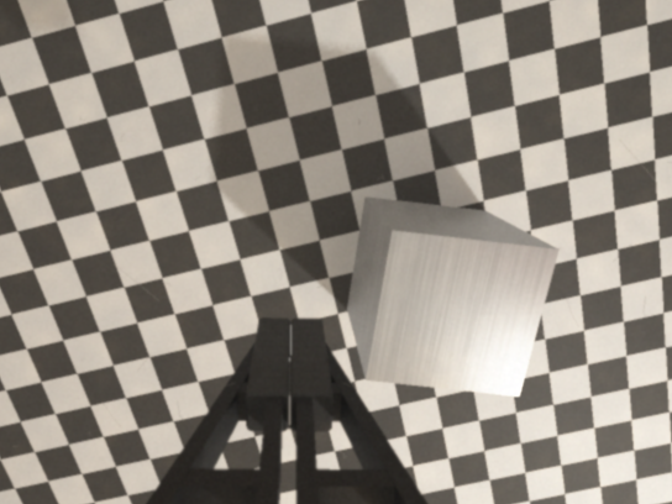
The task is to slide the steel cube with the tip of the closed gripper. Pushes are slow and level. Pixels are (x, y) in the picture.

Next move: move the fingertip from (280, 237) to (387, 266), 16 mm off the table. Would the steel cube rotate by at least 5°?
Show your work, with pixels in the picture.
In the picture, it goes mostly right.
The center of mass is at (433, 285). Projected to the push's height, it's at (425, 275).
The push's line passes through the center of mass.
Pushing right, through the center of mass, slides it with almost no turn.
Answer: No
